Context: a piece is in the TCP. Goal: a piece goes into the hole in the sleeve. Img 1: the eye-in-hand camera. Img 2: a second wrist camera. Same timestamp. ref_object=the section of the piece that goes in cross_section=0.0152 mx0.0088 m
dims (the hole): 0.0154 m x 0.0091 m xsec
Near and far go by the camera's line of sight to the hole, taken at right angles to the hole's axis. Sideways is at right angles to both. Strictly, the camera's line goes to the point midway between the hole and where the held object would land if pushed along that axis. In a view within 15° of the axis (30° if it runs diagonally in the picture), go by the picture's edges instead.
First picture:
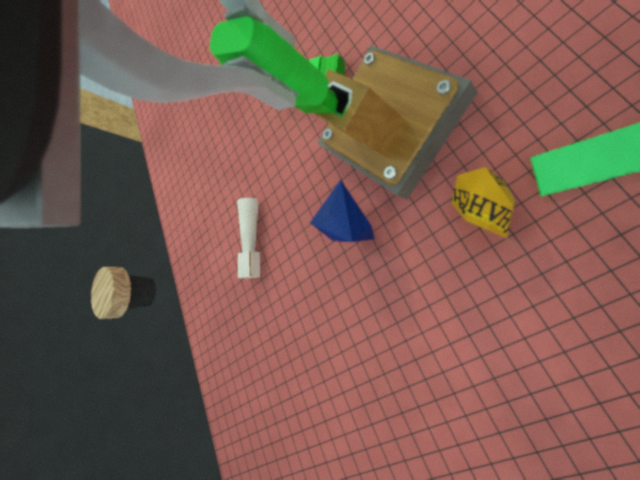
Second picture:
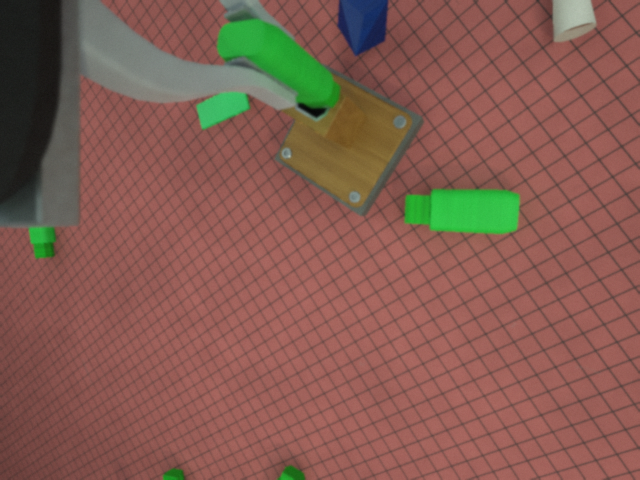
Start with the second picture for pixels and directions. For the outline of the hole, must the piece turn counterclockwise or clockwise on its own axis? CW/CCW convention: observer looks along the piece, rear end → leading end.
clockwise

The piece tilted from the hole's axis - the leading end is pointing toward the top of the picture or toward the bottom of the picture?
down

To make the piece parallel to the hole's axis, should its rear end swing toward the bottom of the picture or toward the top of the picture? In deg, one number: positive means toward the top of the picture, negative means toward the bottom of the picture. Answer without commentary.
-3

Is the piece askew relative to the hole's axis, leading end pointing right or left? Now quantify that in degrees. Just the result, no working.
right, 7°

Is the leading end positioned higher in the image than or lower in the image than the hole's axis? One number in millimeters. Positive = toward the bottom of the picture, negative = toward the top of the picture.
-1.4

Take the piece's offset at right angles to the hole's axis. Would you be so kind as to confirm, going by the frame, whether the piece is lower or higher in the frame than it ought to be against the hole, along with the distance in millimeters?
Higher, 1.4 mm
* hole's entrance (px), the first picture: (335, 98)
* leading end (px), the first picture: (322, 103)
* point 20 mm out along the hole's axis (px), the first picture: (305, 76)
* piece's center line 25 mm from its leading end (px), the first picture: (287, 77)
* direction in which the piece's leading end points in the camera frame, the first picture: [0.52, 0.04, 0.85]
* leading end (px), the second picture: (323, 97)
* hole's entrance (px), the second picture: (311, 103)
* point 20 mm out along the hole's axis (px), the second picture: (291, 89)
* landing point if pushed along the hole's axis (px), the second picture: (324, 98)
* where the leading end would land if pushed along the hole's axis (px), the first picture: (323, 104)
